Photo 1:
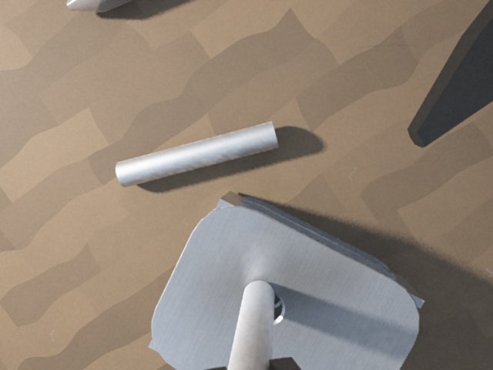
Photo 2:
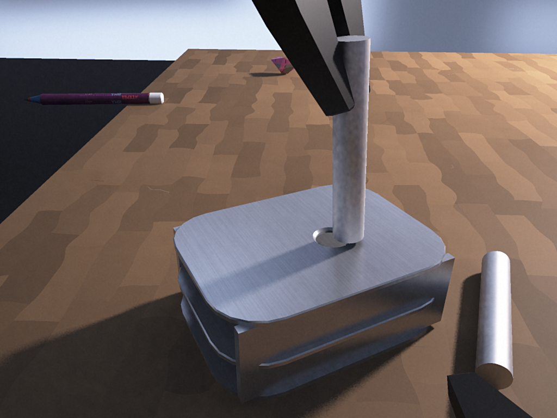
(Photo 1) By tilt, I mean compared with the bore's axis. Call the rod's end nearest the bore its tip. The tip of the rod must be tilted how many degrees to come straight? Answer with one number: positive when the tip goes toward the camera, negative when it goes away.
-4°
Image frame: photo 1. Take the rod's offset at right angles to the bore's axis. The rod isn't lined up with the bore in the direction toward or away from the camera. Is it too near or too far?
Too near
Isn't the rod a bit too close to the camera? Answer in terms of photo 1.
Yes
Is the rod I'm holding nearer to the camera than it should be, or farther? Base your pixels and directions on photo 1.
It's nearer than it should be.
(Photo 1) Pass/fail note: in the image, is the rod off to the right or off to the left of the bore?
Off to the left
